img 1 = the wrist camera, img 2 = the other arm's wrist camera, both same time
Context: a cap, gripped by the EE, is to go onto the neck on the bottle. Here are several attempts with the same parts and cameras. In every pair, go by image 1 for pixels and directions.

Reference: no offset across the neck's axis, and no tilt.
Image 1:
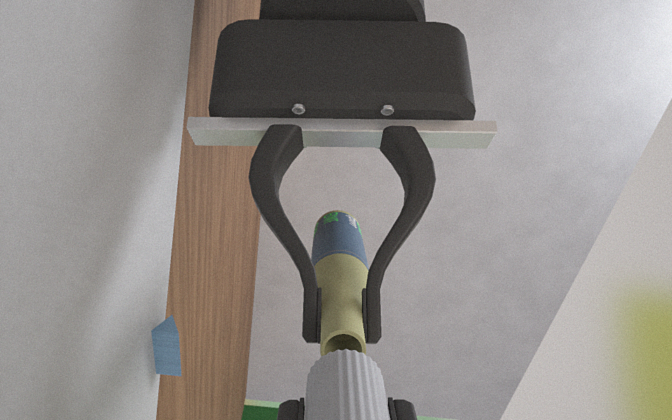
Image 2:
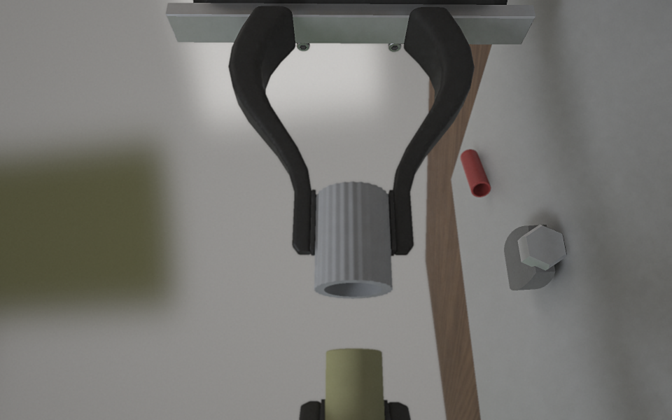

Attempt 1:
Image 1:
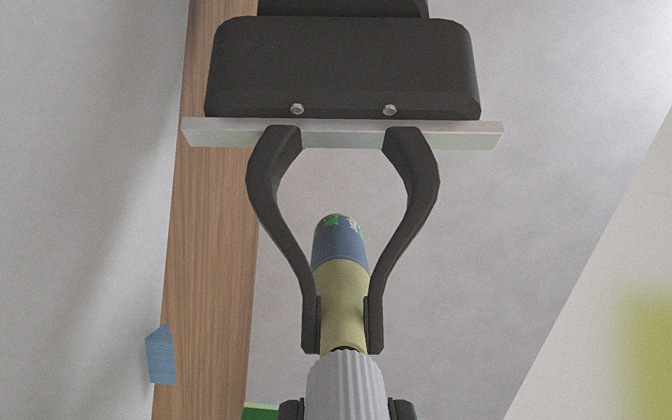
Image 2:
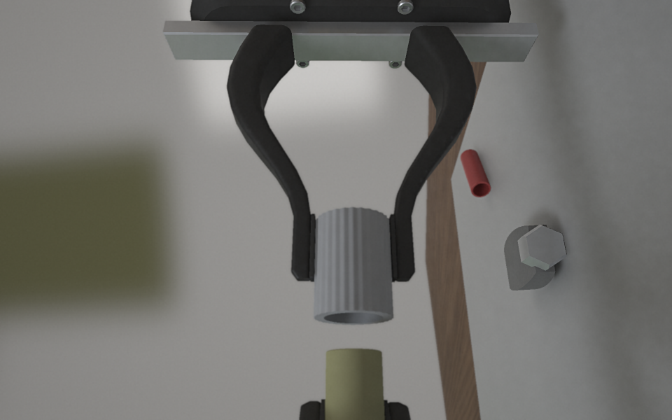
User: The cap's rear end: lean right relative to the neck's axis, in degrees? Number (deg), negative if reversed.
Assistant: 0
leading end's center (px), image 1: (344, 382)
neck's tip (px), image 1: (343, 363)
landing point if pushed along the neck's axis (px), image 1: (343, 364)
